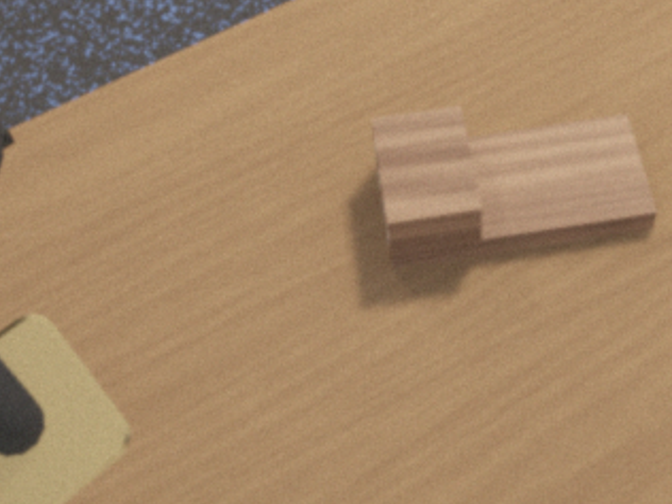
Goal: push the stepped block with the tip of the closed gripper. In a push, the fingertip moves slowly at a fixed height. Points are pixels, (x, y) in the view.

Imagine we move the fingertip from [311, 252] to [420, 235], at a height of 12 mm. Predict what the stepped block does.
It slides, and turns counterclockwise by about 15° (seen from above).
